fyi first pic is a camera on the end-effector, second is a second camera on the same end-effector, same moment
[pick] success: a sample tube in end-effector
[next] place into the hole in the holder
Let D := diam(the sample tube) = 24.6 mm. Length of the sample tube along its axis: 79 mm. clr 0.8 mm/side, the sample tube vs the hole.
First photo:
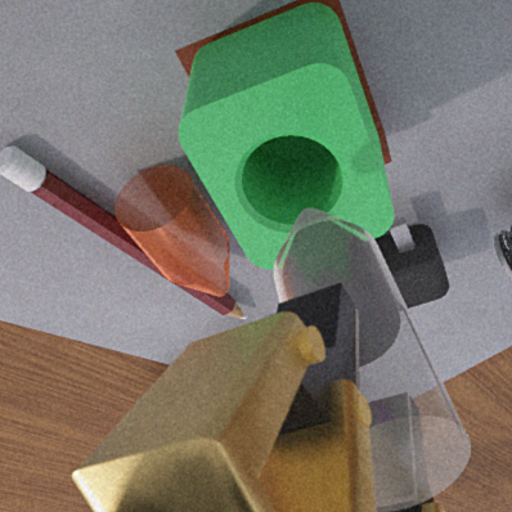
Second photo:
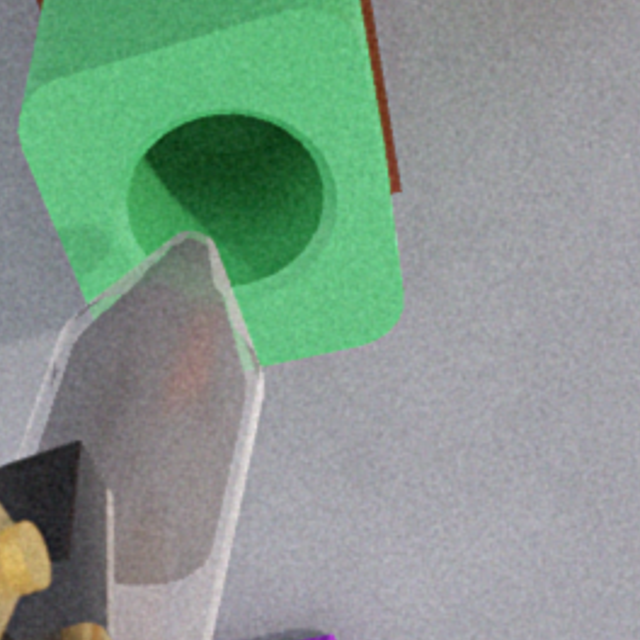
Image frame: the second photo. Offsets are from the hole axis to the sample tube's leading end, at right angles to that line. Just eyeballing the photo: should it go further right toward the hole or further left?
It should go further right.

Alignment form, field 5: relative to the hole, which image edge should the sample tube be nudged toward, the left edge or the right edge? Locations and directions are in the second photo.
Right edge

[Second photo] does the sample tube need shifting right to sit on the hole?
yes

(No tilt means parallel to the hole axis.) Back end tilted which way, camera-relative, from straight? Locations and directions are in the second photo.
Away from the camera.

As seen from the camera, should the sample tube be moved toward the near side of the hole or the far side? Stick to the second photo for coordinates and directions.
far

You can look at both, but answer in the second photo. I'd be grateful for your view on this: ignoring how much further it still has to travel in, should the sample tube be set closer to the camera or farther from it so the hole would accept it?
farther

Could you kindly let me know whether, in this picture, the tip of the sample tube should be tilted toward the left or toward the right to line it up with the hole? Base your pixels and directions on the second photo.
The tip should be tilted toward the left.
